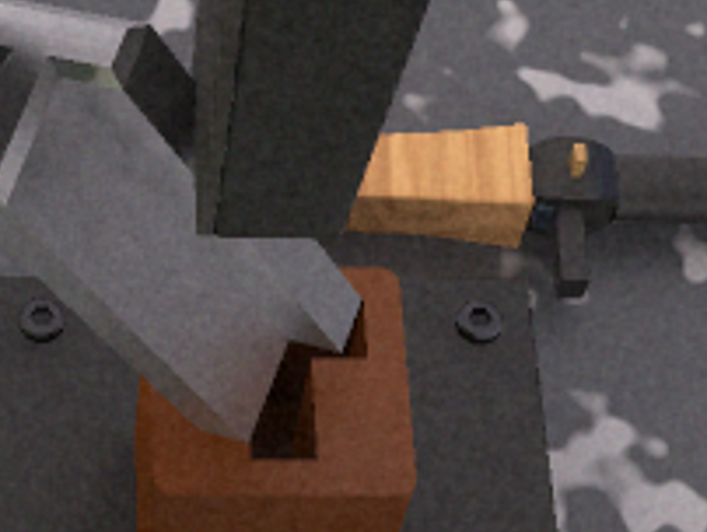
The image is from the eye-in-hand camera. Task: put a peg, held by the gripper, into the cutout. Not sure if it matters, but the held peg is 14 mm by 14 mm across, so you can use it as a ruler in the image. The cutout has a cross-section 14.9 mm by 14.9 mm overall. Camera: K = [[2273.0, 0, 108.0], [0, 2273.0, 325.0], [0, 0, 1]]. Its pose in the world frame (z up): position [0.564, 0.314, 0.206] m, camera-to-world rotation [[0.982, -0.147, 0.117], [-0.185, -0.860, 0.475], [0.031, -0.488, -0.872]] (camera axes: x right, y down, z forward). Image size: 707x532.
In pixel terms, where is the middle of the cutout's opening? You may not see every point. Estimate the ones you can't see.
(279, 378)

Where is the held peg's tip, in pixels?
(258, 362)

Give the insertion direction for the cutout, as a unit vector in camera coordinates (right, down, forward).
[-0.03, 0.49, 0.87]

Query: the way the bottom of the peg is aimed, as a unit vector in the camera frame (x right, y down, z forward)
[0.39, 0.37, 0.84]

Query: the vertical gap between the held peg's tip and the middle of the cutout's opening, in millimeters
3.2 mm

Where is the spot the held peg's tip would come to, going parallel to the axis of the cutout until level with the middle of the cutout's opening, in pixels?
(254, 380)

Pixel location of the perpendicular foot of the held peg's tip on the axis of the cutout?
(283, 359)

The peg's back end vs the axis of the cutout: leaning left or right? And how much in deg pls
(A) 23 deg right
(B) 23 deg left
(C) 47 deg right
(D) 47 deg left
B

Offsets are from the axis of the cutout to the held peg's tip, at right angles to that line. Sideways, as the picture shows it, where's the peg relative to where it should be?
Too far left

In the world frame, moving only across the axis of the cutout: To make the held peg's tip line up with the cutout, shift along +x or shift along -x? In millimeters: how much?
+x, 2.1 mm

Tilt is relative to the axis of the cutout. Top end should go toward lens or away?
away

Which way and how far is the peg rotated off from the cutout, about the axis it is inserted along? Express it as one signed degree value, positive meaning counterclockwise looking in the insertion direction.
-25°

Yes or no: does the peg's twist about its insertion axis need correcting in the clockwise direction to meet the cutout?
No

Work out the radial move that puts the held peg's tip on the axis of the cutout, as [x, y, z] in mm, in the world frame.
[2.1, -0.1, 0.0]

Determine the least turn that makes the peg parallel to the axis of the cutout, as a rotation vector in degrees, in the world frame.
[-1, 25, 0]

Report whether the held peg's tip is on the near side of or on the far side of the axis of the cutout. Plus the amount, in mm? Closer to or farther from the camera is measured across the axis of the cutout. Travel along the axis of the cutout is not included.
near side, 0.7 mm
